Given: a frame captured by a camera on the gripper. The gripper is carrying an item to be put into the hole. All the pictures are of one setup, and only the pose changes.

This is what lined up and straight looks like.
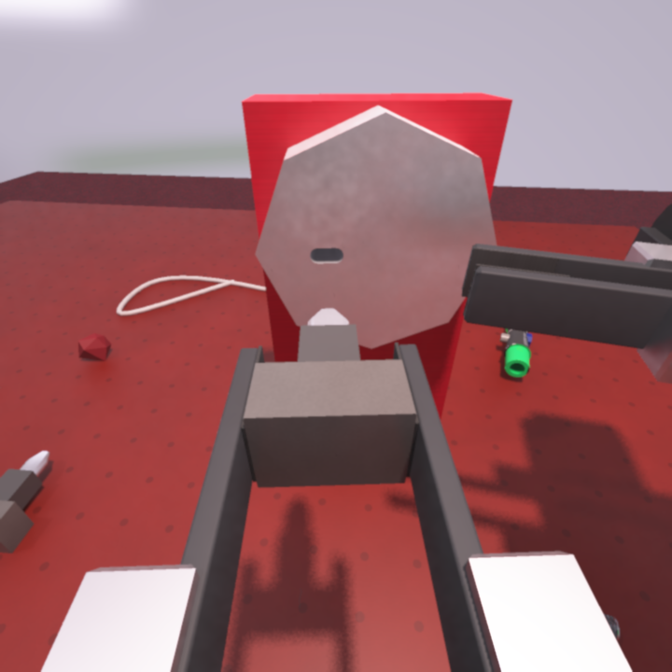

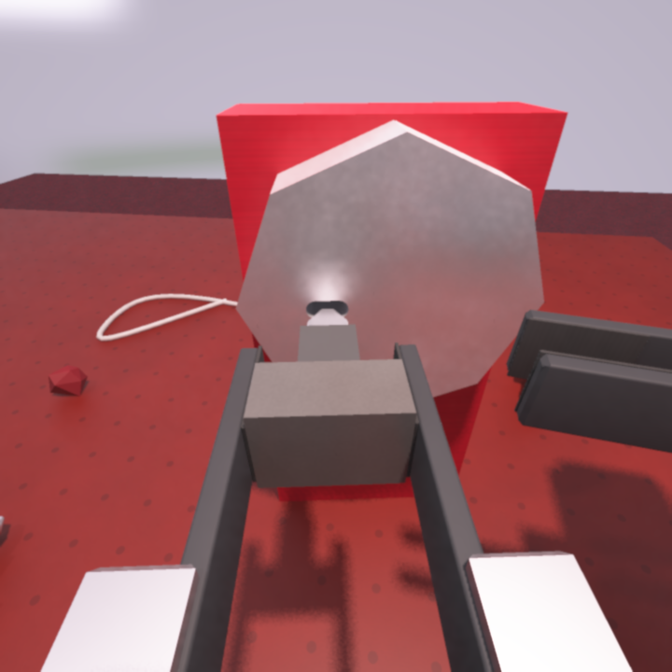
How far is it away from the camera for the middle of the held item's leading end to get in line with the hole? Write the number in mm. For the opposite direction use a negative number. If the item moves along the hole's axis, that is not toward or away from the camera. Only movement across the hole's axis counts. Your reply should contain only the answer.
0
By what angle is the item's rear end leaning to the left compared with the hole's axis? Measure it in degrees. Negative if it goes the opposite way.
-0.1
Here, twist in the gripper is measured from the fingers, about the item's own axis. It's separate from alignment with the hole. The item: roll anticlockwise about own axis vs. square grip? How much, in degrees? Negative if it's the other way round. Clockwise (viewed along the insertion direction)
0.0
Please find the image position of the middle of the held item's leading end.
(327, 311)
